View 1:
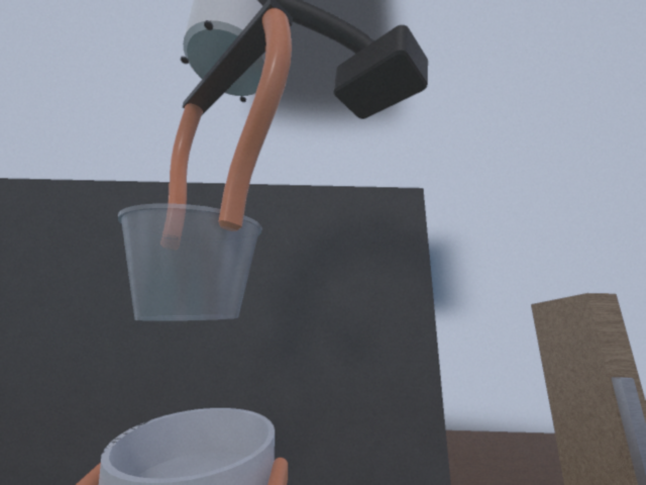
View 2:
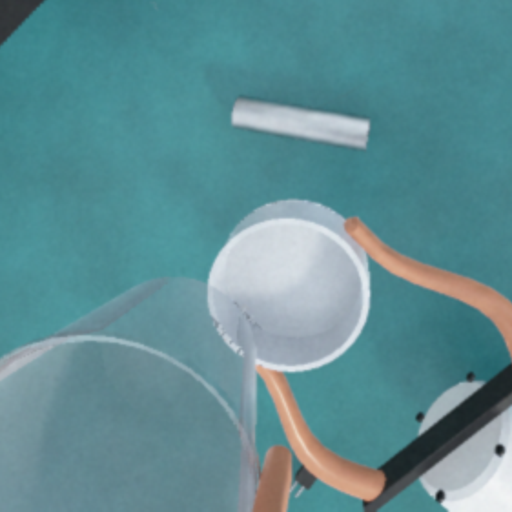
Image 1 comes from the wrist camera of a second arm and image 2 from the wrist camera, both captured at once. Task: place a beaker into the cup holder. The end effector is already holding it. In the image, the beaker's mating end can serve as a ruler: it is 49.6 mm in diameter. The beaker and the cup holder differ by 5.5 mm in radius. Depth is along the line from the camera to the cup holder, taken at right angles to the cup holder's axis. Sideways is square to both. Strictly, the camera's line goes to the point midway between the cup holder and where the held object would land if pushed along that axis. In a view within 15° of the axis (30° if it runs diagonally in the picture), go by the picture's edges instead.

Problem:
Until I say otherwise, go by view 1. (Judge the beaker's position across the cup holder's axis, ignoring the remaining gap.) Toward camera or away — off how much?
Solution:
29 mm away from the camera.
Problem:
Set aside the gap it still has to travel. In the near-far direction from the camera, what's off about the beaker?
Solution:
It's too far from the camera.
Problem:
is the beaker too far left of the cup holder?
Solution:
yes
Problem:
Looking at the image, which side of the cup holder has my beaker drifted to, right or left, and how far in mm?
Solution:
Left, 6 mm
